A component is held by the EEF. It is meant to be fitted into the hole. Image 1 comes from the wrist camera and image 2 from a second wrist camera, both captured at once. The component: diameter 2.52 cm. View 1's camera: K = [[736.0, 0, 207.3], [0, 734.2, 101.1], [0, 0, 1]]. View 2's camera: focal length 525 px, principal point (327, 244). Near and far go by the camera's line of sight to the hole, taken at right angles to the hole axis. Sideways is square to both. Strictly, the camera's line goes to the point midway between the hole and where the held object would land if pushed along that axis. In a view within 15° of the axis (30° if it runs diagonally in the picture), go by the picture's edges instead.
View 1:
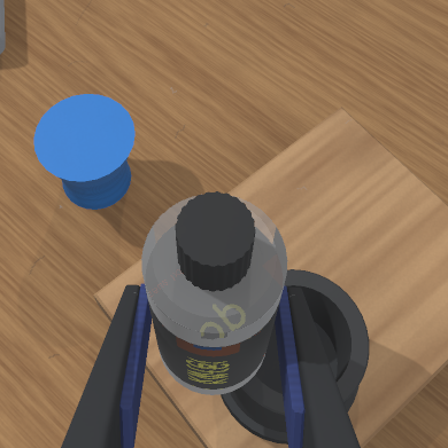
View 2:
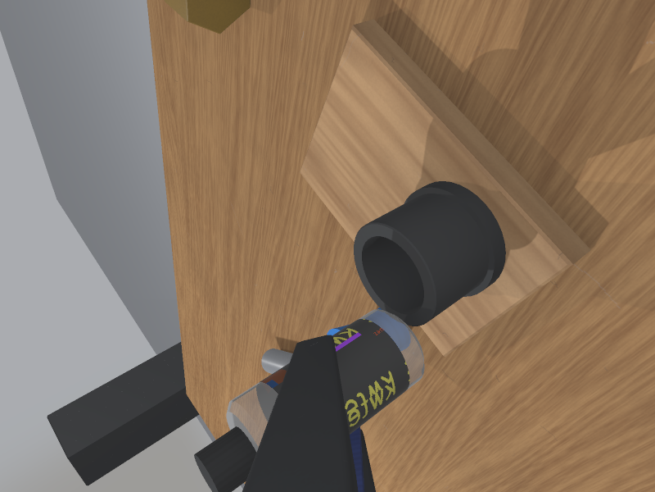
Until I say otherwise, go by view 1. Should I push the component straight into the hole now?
No. Move the component 20 mm right and 2 mm up in the image. Then push it straight in.
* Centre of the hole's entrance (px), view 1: (296, 339)
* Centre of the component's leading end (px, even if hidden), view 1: (212, 339)
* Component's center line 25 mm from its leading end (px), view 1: (213, 307)
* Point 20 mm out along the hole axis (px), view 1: (305, 315)
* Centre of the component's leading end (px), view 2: (398, 342)
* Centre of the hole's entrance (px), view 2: (391, 275)
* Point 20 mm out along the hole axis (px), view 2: (341, 306)
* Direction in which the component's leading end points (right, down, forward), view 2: [0.77, -0.40, 0.49]
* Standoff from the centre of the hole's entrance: 5 mm
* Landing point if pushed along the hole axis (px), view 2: (410, 334)
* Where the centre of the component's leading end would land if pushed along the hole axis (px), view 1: (212, 345)
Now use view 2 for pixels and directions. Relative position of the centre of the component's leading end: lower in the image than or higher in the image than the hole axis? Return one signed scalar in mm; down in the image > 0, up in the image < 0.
18
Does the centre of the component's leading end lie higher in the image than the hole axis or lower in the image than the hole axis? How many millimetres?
18 mm lower
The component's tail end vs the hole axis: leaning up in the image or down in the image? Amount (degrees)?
0 degrees
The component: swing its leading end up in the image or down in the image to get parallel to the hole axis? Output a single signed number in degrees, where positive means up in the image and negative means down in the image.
0
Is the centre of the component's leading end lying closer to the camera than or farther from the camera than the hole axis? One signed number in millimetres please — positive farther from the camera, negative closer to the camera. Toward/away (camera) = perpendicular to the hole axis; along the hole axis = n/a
10
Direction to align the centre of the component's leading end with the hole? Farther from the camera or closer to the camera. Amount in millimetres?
10 mm closer
